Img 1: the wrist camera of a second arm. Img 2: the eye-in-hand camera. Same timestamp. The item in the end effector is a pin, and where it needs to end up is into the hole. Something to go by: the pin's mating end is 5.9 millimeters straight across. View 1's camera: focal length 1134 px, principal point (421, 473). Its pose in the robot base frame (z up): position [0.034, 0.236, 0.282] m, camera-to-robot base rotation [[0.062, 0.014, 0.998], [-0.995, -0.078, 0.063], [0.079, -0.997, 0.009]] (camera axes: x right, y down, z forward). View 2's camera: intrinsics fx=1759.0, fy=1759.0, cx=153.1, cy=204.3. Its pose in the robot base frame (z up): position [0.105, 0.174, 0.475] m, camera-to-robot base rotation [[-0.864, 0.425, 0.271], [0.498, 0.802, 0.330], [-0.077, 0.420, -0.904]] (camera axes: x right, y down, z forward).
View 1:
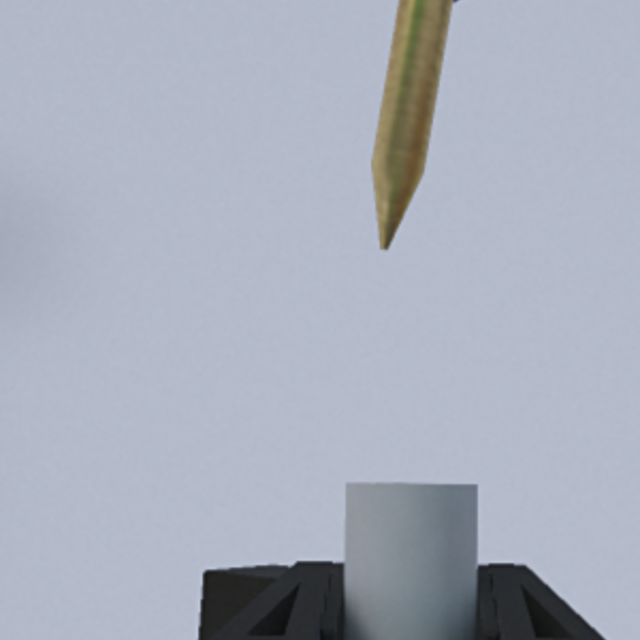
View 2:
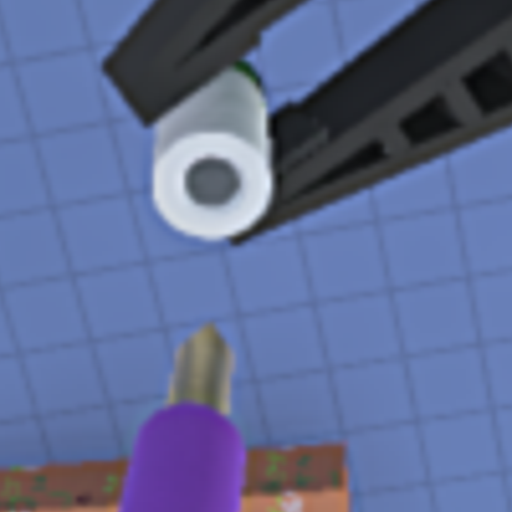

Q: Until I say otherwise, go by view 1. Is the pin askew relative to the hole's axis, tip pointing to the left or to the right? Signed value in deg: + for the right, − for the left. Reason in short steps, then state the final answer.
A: Tip at (384, 249)
20 mm back along its center line: (414, 66)
If it were straight, that would be at (386, 65)
The difference has a component of 28.7 px to the right
At about 9.21 px/mm, that's 28.7 / 9.21 = 3.1 mm
Its tail end leans asin(3.1 / 20) = 9° that way, so its tip points to the left
=> -9

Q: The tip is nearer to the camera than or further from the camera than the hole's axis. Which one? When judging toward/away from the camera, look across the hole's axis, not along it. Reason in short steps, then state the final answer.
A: View 1: tip at (384, 249), hole at (411, 483)
View 2: tip at (210, 325), hole at (211, 185)
Let g be the gap along the axis, d the offset away from view 1's camera, and s the offset to the right in view 1
s ≈ -3.3 mm
In view 1 it looks 25.4 mm out along the axis: 1.0 g + 0.02 d = 25.4
In view 2 it looks -0.2 mm across the axis (right is positive): -0.83 d - 0.56 s = -0.2
Solving: g = 25.4 mm, d = 2.5 mm
=> further
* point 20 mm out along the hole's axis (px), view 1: (414, 296)
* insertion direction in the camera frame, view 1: [-0.01, 1.00, 0.01]
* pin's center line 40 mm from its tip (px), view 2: (180, 507)
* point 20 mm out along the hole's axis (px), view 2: (212, 268)
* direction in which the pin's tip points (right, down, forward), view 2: [0.10, -0.33, 0.94]
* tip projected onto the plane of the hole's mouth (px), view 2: (209, 216)
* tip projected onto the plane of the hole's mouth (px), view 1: (381, 482)

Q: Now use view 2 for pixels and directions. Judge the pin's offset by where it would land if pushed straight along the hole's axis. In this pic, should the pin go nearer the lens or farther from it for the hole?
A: Nearer

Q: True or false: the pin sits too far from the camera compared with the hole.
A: True

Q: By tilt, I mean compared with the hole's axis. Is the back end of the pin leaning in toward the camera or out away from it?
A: toward

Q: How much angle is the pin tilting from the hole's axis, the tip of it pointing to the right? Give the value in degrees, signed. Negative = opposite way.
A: 4

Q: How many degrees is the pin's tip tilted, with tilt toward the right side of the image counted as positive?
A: 4°
